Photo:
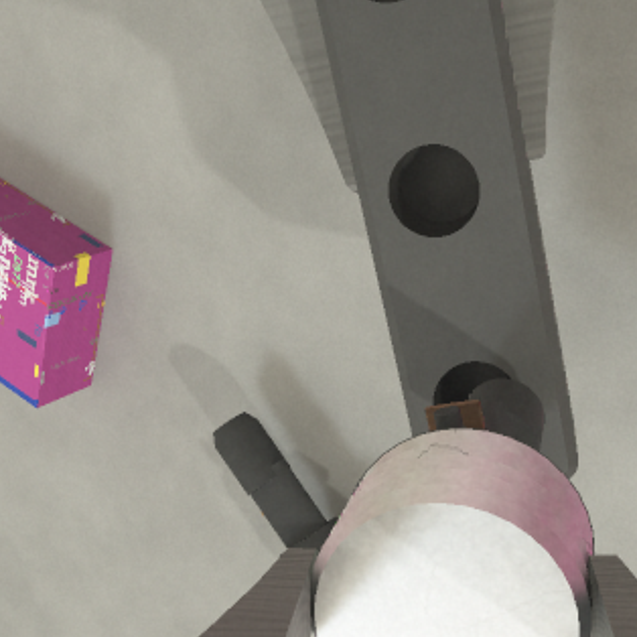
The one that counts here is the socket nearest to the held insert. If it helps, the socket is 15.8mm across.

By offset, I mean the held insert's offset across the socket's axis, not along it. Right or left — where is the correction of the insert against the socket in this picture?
Left

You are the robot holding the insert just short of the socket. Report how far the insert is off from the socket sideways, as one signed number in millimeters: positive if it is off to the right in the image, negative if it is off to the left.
+5.4 mm

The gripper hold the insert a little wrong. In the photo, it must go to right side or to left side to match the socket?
Left side

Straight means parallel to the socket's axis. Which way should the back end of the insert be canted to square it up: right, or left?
It should be canted right.
